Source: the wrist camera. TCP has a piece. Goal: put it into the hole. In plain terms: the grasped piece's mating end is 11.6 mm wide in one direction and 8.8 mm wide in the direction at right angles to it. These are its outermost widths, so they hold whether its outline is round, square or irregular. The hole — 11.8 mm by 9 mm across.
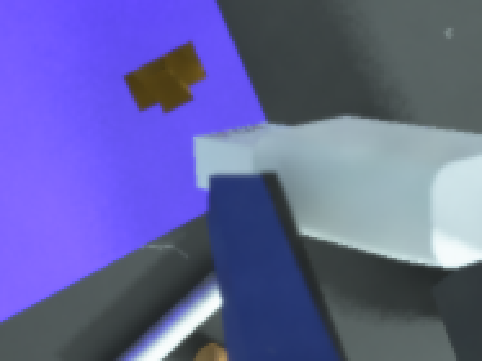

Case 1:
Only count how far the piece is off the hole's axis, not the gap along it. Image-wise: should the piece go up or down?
Up
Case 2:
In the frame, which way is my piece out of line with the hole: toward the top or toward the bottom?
bottom
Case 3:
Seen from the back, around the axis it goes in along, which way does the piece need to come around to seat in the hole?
Counterclockwise
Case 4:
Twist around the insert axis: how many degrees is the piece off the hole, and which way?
25°, clockwise
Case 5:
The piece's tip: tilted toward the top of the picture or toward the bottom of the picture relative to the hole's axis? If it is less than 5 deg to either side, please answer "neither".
down
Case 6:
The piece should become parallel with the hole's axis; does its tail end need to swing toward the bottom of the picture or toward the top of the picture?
down
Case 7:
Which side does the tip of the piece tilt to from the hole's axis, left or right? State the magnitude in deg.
left, 18 deg
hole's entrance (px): (165, 76)
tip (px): (230, 154)
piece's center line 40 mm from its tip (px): (472, 201)
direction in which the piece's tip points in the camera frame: [-0.49, -0.07, 0.87]
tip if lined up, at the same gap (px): (232, 146)
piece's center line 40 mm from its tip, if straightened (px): (368, 301)
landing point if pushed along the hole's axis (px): (164, 83)
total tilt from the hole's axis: 22 deg
